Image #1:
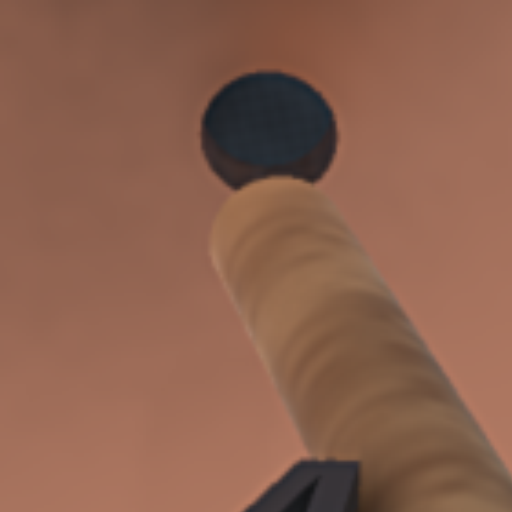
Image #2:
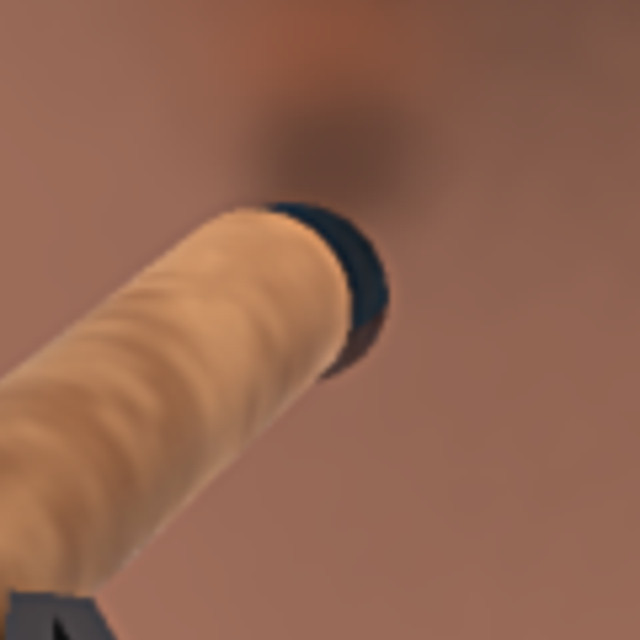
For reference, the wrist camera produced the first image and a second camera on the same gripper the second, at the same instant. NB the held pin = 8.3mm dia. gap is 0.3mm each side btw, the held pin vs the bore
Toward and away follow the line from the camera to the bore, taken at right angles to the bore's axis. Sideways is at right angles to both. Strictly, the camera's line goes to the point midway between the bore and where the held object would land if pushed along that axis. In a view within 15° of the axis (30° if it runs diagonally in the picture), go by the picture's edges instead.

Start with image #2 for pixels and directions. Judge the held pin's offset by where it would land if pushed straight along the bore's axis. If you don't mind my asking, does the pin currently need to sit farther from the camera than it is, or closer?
farther

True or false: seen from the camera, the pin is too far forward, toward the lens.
True

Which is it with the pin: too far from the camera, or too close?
Too close to the camera, 2.8 mm.

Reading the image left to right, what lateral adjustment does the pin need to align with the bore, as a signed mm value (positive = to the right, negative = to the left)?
+1.3 mm

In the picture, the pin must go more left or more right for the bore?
More right

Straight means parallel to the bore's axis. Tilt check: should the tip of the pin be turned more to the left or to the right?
left
